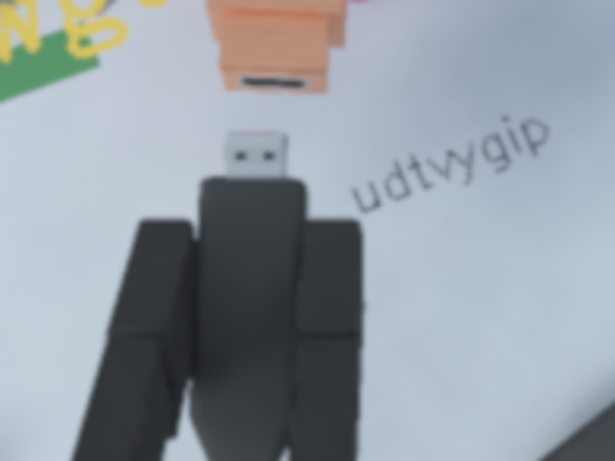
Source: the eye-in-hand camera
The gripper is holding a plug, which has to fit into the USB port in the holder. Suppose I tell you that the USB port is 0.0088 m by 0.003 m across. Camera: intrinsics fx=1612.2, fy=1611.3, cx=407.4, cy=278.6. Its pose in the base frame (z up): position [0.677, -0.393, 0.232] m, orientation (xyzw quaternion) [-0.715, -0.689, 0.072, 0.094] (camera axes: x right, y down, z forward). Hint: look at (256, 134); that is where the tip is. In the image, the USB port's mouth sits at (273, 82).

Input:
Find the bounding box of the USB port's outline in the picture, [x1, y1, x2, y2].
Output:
[241, 77, 305, 87]

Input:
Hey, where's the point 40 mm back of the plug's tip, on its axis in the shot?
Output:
(244, 436)

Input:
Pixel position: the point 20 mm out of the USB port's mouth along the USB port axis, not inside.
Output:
(265, 222)

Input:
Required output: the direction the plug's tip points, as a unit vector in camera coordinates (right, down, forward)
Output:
[0.02, -0.97, 0.23]

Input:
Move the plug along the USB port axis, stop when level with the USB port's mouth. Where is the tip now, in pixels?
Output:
(261, 64)

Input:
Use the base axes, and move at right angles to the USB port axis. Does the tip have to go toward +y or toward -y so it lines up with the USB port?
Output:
+y

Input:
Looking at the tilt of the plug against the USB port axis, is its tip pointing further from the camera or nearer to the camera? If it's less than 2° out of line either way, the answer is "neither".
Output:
neither

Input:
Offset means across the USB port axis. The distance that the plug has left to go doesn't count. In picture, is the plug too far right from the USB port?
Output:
No

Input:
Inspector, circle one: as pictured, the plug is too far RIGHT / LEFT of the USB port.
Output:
Left

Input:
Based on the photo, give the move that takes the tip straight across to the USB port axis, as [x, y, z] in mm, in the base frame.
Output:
[0.1, 1.3, -6.6]

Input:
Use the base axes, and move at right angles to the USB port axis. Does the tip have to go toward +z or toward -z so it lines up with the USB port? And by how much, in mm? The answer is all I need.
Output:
-z, 7 mm

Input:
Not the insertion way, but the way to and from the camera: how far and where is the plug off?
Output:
6 mm too close to the camera

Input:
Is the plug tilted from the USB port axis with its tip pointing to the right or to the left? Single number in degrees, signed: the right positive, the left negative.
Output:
-1

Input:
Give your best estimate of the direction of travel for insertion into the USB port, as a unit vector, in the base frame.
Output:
[-1.00, 0.08, 0.00]

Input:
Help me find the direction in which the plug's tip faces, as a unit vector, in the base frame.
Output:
[-1.00, 0.06, 0.01]
